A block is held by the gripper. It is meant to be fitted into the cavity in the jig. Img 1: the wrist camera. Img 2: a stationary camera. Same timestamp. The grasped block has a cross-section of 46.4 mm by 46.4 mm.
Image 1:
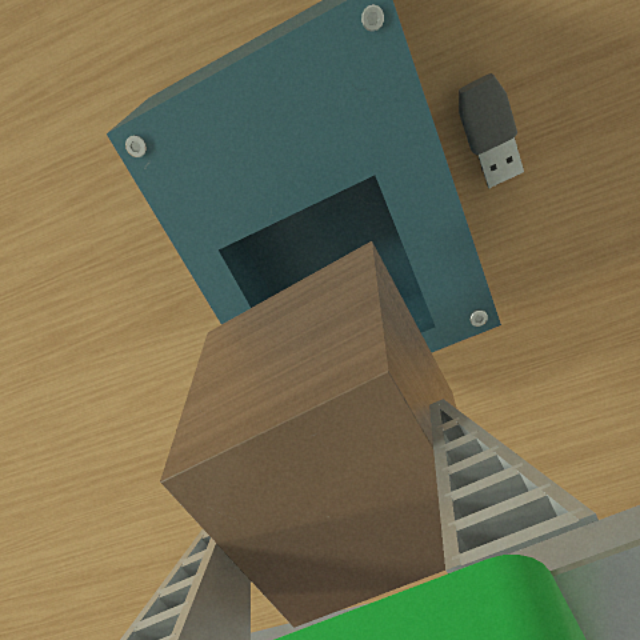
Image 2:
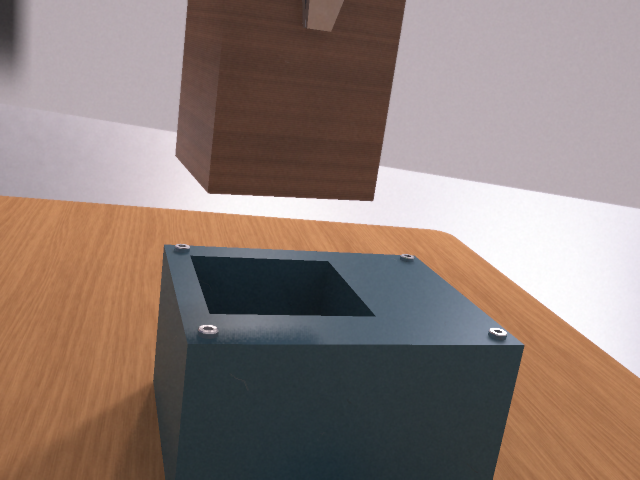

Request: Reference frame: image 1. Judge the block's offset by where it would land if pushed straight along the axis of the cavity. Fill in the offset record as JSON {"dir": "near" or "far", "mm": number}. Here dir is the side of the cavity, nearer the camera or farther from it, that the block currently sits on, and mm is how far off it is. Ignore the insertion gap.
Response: {"dir": "far", "mm": 6.3}
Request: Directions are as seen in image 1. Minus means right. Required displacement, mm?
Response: 0.9 mm
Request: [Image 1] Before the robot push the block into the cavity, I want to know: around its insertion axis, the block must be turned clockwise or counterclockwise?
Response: Clockwise
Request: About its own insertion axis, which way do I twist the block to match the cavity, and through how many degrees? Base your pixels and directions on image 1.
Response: Clockwise, through 5 degrees.
